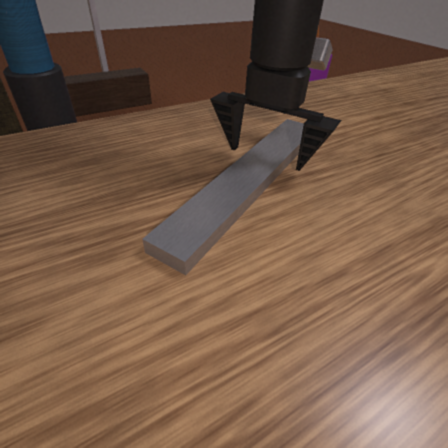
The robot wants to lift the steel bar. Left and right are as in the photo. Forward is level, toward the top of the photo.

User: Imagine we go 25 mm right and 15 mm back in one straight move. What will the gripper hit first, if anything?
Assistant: The steel bar
